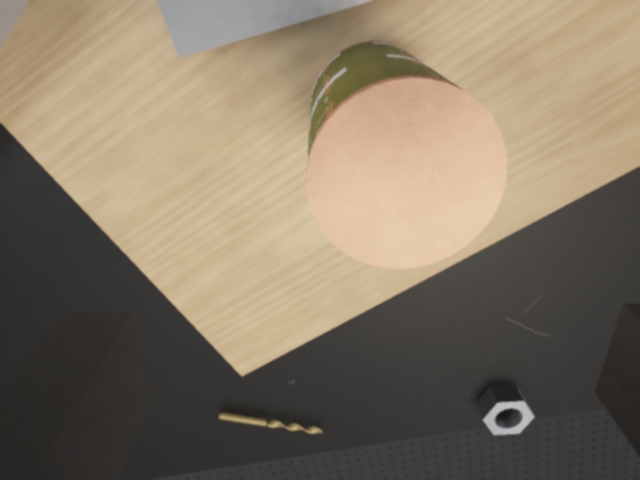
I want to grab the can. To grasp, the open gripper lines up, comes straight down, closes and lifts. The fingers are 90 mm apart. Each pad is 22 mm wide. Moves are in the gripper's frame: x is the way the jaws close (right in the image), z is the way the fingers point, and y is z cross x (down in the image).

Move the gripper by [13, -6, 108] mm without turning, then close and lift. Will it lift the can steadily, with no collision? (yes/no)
yes

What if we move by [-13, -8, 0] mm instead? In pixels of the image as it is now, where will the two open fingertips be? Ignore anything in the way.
[67, 322] and [548, 315]

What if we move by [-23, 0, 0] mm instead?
[27, 358] and [489, 351]

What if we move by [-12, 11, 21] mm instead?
[131, 334] and [500, 328]

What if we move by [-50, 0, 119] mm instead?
[113, 165] and [332, 161]

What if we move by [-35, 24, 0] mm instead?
[0, 445] and [414, 439]

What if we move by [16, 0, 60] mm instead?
[259, 223] and [555, 218]

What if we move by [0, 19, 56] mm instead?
[210, 284] and [498, 279]
